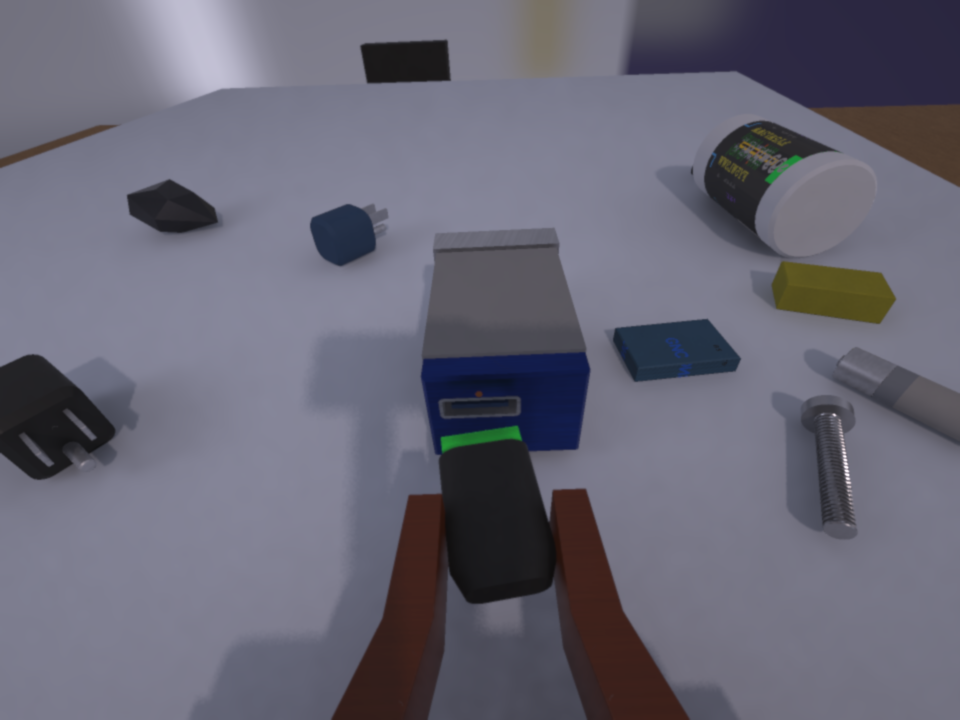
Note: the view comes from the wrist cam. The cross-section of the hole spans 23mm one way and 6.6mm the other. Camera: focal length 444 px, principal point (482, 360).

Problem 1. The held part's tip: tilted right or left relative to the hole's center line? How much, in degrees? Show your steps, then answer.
Tip at (479, 437)
30 mm back along its center line: (498, 535)
If it were straight, that would be at (480, 536)
The difference has a component of 17.8 px right
At about 4.18 px/mm, that's 17.8 / 4.18 = 4.3 mm
Its rear end leans asin(4.3 / 30) = 8° that way, so its tip points left
=> Left, 8 degrees
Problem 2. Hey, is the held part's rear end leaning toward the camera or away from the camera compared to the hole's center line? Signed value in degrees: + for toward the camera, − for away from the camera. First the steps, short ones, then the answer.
If it were straight, the held part would be seen about 51° from end-on
It's seen about 52° from end-on
Its rear end leans 52 - 51 = 1° away from the camera, so its tip points toward the camera
=> -1
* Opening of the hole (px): (480, 407)
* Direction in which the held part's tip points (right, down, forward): [-0.15, -0.65, 0.74]
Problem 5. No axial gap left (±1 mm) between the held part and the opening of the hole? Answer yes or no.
No
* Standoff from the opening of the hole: 11.9 mm
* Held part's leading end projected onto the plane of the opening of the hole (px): (479, 407)
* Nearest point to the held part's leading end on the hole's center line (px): (480, 437)
